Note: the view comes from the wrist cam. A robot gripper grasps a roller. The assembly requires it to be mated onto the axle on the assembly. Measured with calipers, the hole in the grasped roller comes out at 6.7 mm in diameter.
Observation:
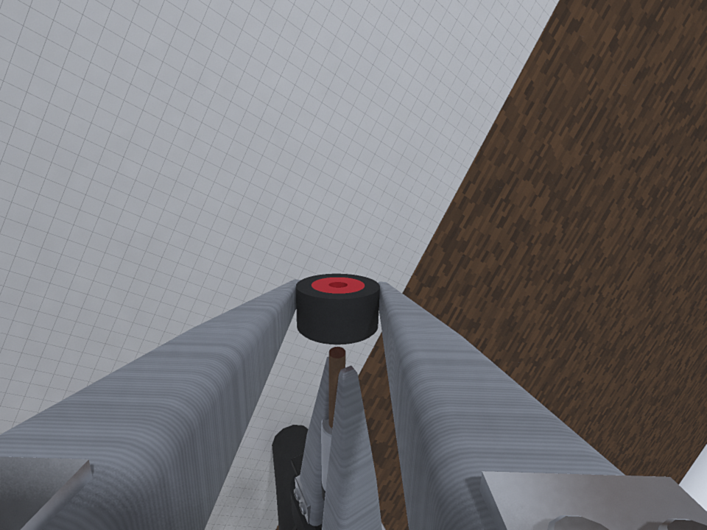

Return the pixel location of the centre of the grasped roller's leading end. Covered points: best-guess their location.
(337, 326)
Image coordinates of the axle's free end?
(337, 352)
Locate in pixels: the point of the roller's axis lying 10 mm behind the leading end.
(338, 300)
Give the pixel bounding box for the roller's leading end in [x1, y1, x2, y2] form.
[296, 311, 378, 345]
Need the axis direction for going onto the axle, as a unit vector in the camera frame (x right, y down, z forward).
[-0.03, 0.89, 0.46]
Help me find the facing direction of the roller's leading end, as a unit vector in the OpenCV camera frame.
[-0.02, 0.97, 0.24]
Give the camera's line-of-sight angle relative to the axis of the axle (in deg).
48
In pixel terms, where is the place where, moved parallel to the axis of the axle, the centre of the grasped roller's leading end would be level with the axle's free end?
(337, 350)
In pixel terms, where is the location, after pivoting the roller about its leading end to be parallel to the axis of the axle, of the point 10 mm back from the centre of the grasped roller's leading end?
(338, 303)
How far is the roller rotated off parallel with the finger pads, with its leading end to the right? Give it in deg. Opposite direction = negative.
0
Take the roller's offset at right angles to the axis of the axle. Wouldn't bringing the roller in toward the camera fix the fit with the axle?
Yes
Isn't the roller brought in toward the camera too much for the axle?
No
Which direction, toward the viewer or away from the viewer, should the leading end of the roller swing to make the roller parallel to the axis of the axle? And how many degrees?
13° away
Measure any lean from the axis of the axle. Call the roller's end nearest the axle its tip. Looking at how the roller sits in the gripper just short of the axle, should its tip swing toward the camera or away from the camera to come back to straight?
Its tip should swing 13° away from the camera.
